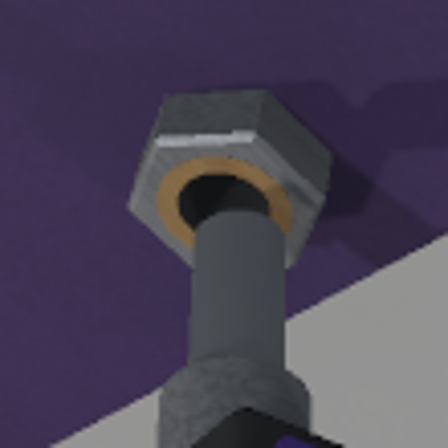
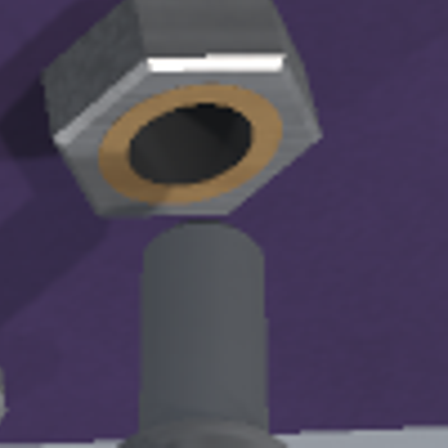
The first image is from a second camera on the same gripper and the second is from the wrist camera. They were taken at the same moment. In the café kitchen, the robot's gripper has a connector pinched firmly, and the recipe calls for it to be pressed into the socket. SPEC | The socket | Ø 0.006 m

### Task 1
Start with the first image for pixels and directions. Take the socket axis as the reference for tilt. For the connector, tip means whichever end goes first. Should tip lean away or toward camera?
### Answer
away

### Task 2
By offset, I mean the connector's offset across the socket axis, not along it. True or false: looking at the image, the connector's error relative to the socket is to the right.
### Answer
True

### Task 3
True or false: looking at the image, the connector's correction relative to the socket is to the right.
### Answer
False

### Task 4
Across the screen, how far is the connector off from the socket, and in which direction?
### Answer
1.2 mm to the right

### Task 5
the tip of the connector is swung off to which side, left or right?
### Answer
left

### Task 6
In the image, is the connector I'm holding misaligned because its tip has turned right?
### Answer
No

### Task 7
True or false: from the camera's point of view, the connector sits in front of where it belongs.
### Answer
True

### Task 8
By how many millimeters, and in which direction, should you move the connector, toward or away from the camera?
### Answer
2.4 mm away from the camera

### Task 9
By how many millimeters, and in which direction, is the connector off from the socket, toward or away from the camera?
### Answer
2.4 mm toward the camera
